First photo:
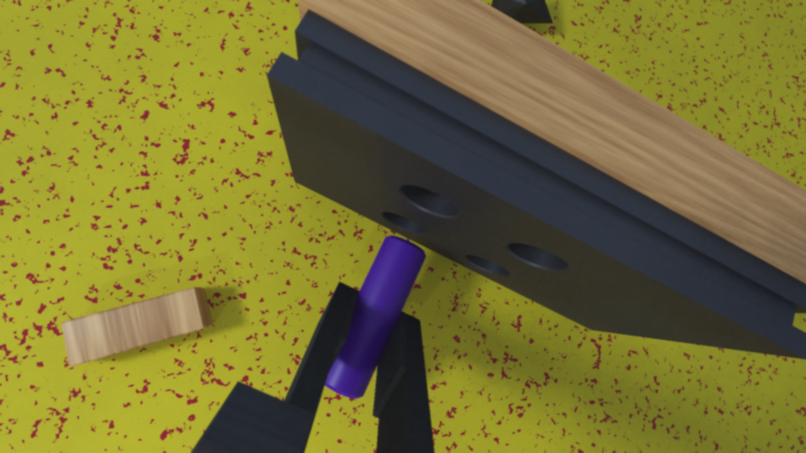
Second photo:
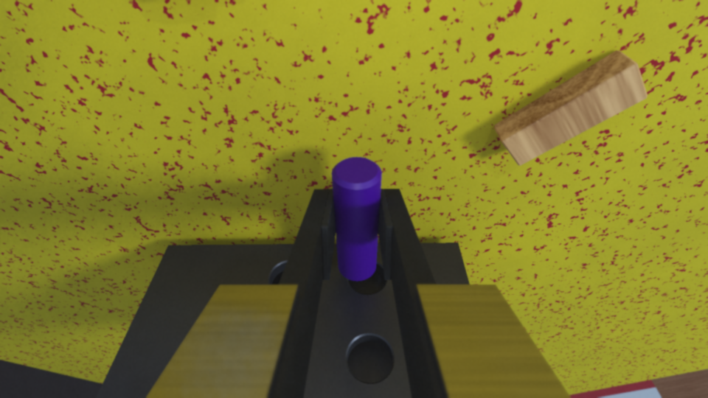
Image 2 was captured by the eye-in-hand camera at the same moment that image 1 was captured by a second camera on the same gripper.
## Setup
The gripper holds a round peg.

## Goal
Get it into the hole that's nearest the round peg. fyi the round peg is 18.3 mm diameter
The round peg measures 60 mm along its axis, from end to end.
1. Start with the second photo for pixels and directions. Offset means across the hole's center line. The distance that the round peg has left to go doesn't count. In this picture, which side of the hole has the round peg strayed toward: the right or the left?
It has strayed toward the left.
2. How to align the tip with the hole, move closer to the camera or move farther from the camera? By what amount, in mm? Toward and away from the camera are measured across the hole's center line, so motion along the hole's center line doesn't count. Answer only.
closer, 1.4 mm
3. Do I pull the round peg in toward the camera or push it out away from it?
Pull it in toward the camera, 1.4 mm.
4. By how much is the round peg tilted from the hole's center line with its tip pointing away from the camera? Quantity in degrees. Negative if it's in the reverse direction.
-1
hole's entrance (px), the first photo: (403,224)
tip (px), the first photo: (407,244)
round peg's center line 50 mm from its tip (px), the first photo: (351,363)
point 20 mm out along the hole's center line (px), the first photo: (382,269)
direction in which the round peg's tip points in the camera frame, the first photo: [0.42, -0.88, 0.22]
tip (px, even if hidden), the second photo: (357,266)
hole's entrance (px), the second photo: (367,276)
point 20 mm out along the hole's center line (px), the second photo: (367,252)
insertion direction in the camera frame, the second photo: [0.01, 0.71, 0.71]
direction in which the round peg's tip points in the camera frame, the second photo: [0.01, 0.72, 0.69]
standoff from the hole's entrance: 6.3 mm
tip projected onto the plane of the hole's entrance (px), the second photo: (357,273)
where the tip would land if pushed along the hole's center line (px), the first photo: (413,230)
